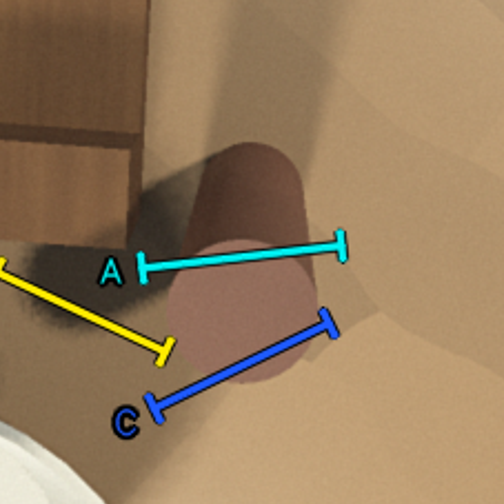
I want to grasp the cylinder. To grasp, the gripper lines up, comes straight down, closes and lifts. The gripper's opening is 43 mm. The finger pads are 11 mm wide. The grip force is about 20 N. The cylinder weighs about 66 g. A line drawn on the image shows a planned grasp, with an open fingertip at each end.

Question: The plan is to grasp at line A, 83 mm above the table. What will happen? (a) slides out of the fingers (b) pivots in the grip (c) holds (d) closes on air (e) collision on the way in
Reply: c
